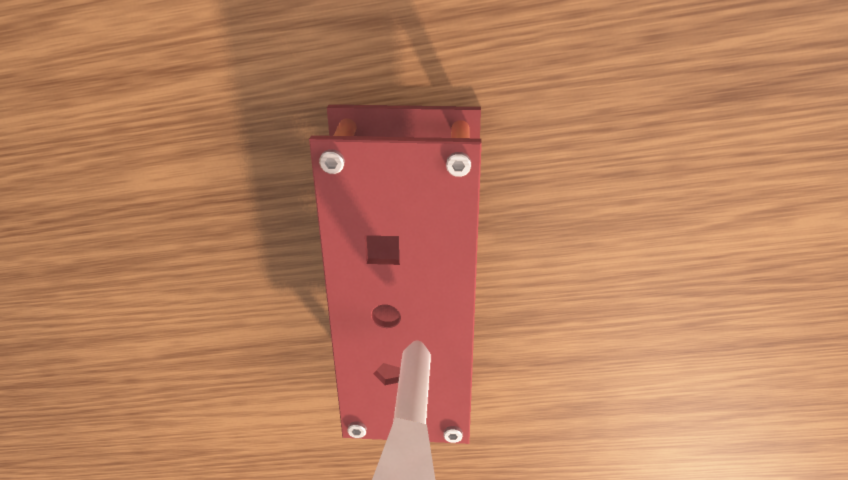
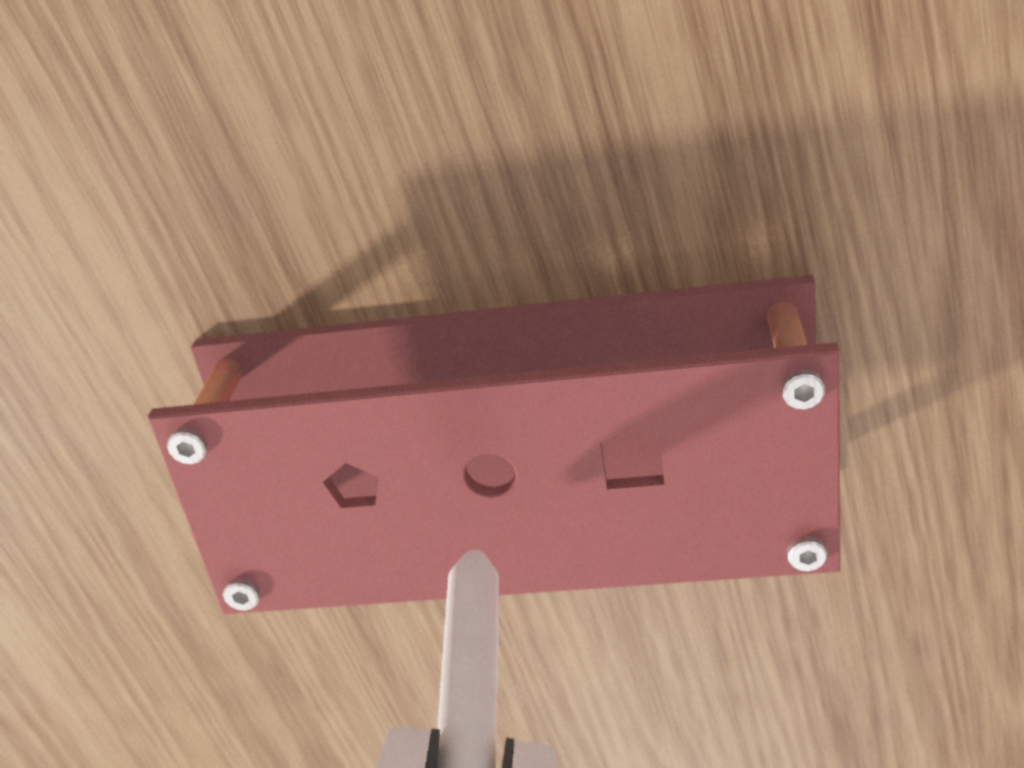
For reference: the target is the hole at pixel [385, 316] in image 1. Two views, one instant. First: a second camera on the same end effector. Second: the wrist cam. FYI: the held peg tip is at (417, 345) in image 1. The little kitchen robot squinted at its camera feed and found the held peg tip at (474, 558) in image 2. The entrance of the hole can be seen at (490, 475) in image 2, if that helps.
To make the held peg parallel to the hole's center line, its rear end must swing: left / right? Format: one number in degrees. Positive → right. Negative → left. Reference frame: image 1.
0
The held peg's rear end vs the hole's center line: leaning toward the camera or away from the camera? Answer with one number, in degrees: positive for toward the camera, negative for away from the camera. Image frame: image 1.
4
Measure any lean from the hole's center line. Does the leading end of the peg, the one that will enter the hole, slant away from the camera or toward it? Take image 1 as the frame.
away
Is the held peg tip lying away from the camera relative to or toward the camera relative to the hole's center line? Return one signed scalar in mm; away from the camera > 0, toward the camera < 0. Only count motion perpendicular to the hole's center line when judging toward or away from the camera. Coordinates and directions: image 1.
1.9
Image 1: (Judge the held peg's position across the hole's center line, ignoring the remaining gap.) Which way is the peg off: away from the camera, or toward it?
away
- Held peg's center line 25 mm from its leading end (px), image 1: (411, 407)
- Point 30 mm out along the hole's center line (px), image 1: (371, 391)
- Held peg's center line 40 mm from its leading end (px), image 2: (465, 763)
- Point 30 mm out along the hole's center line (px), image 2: (471, 604)
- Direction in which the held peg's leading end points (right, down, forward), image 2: [0.00, -0.53, 0.85]
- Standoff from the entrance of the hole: 8.4 mm
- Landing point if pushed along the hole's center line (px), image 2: (479, 525)
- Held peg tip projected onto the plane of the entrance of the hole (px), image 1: (419, 326)
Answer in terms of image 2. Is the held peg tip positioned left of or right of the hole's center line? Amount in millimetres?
Left, 0.5 mm
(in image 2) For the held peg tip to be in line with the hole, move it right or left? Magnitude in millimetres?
Right, 0.5 mm
